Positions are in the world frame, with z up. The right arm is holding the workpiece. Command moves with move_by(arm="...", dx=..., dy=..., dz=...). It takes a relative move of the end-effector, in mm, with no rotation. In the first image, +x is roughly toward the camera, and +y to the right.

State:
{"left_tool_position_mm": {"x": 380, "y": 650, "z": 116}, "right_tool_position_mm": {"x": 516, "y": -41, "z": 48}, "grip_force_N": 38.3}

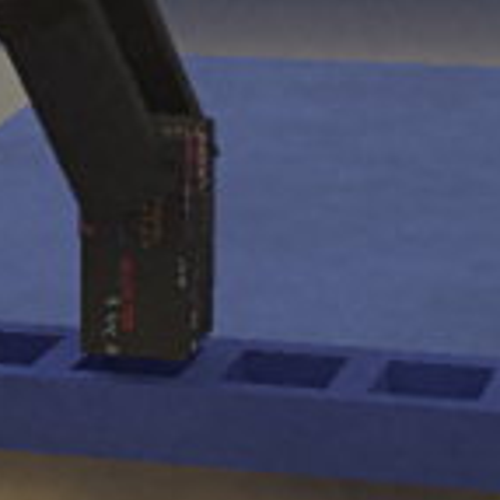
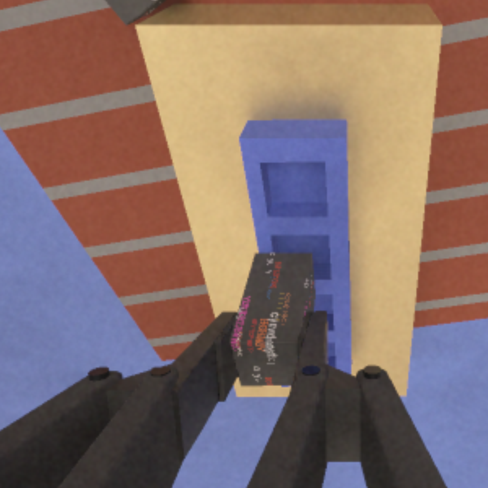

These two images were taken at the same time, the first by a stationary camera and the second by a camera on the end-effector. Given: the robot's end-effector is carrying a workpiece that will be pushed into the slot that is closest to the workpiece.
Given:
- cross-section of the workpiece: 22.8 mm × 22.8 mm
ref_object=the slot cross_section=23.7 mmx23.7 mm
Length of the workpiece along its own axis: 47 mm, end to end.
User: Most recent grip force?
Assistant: 38.3 N
